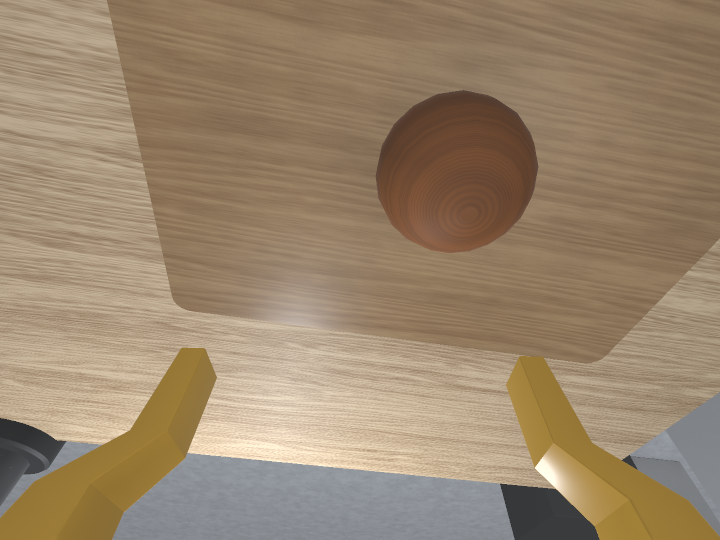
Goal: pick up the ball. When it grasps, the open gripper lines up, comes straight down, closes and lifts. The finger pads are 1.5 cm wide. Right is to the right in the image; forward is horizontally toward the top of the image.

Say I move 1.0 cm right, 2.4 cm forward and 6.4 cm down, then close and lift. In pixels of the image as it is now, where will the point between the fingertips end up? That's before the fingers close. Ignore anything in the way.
(390, 196)

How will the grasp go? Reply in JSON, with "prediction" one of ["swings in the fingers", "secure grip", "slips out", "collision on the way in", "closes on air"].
{"prediction": "collision on the way in"}
